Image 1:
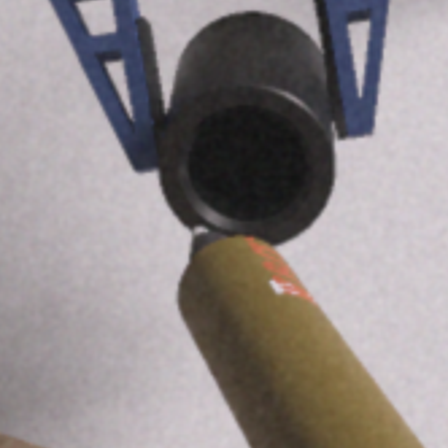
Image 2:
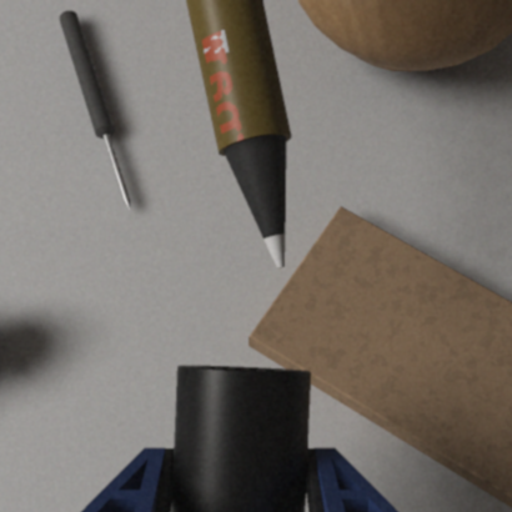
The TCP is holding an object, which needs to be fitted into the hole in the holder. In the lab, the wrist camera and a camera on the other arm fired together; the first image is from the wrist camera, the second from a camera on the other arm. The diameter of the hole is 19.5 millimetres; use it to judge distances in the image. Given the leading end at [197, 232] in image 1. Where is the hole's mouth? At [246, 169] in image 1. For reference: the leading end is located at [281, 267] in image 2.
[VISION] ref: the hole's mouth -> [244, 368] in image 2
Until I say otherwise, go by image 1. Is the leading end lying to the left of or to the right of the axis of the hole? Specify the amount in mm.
Left, 6.7 mm
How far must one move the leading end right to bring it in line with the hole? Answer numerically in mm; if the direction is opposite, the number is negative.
6.7
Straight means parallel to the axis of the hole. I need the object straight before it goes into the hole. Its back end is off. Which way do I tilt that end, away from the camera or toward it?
Away from the camera.
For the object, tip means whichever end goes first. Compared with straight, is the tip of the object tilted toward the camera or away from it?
The tip is tilted 5.6° away from the camera.
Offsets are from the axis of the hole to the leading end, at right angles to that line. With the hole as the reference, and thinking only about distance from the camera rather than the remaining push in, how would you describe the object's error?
Further from the camera than the target
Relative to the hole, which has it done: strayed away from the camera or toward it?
away
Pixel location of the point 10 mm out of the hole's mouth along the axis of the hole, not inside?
[245, 191]
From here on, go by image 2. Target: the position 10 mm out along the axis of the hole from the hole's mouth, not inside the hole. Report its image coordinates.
[246, 322]
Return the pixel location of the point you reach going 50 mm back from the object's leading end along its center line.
[233, 42]
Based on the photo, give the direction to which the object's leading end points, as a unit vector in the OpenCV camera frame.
[0.21, 0.98, 0.04]
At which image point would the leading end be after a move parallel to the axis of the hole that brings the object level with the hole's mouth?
[276, 369]
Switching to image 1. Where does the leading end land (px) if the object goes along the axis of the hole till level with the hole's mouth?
[204, 180]
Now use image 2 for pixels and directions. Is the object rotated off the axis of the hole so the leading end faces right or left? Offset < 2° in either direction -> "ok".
Right
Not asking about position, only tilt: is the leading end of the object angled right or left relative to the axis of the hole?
Right
